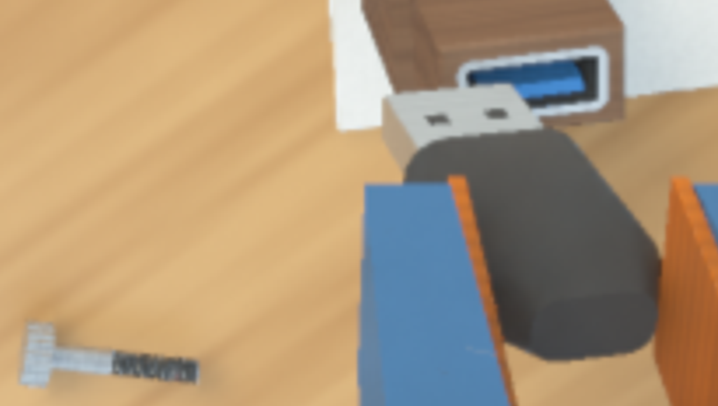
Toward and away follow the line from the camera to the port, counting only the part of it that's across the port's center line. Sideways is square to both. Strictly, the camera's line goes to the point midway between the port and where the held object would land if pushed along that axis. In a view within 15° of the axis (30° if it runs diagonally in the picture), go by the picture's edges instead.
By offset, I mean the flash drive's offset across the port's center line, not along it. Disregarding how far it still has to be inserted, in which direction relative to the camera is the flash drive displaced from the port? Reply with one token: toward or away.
toward
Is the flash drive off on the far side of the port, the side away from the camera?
No
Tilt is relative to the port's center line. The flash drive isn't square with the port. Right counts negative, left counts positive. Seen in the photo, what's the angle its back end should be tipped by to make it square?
6°
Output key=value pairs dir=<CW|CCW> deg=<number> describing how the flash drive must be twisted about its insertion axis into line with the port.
dir=CCW deg=5
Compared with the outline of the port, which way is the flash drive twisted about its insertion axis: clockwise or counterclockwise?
It's twisted clockwise.
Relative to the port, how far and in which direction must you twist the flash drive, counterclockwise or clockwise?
Twist it 5° counterclockwise.
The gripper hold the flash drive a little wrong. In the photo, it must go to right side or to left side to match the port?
Right side
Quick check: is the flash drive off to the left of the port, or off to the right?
It's off to the left.
